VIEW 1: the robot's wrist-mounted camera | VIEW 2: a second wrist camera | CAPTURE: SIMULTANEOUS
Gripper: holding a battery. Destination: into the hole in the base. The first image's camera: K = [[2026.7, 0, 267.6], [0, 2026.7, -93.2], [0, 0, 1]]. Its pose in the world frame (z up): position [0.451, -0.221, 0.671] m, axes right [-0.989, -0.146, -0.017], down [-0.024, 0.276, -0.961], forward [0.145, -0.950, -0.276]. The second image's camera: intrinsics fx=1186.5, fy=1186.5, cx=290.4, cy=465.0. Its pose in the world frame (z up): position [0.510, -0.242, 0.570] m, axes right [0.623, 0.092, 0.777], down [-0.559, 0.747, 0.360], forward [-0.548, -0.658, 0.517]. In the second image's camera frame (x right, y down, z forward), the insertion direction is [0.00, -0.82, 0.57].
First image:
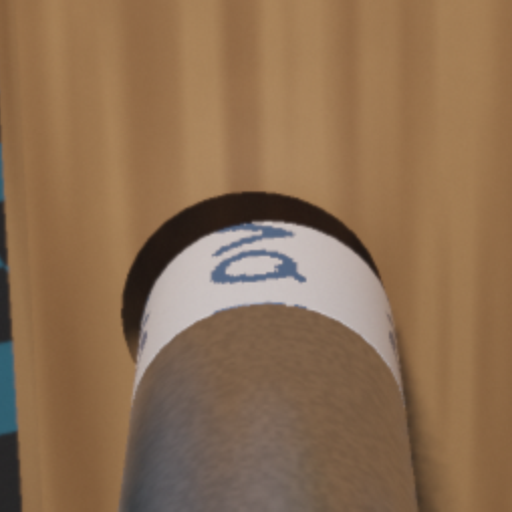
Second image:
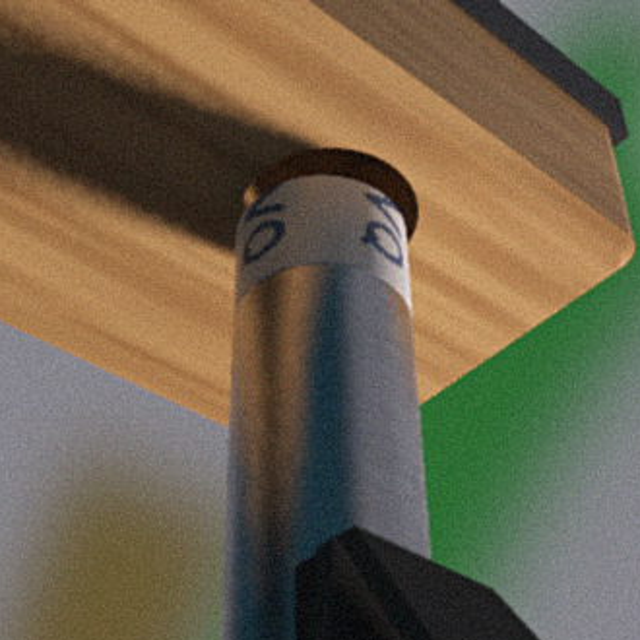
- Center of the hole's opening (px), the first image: (253, 313)
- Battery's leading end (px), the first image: (268, 335)
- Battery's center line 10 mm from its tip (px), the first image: (268, 428)
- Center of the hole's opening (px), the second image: (329, 217)
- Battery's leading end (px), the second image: (320, 237)
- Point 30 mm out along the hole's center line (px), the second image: (337, 515)
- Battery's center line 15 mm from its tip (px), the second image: (323, 375)
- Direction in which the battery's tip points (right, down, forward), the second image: [0.00, -0.82, 0.57]
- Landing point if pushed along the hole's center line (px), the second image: (320, 221)
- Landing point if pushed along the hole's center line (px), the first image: (268, 319)
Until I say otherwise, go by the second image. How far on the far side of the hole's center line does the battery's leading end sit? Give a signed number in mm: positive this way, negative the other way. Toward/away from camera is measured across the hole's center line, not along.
0
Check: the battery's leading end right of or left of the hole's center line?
Left
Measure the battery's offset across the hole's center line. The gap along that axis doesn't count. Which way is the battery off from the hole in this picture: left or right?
left
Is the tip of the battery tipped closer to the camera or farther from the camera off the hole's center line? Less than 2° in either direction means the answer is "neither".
neither
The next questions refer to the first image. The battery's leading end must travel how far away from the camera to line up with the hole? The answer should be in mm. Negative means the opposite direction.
0
